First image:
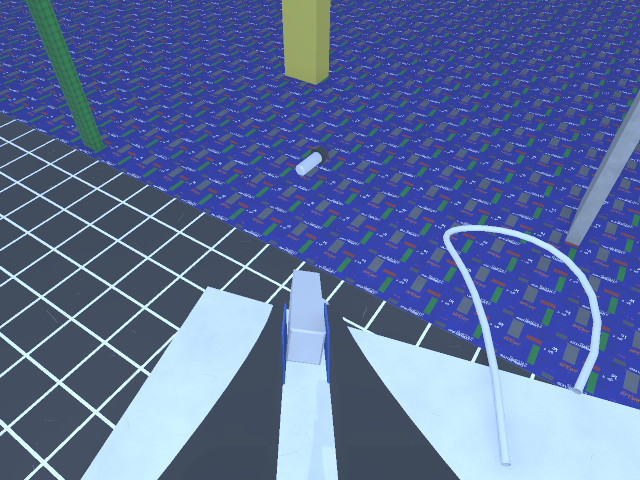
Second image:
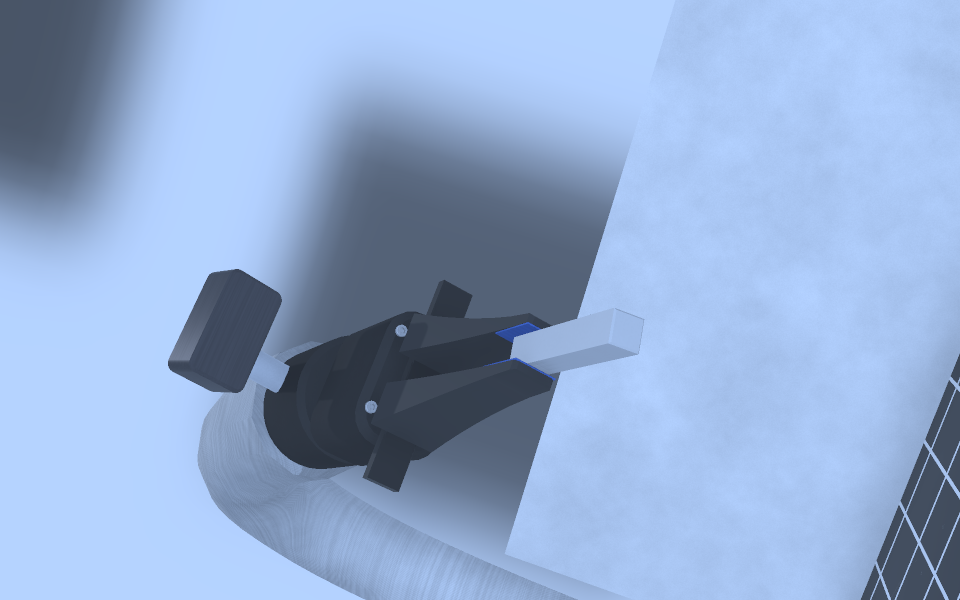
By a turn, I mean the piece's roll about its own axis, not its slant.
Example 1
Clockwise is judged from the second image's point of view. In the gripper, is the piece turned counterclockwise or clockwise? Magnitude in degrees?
8.8° counterclockwise

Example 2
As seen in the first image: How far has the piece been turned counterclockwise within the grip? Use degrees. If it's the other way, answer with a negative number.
-8.8
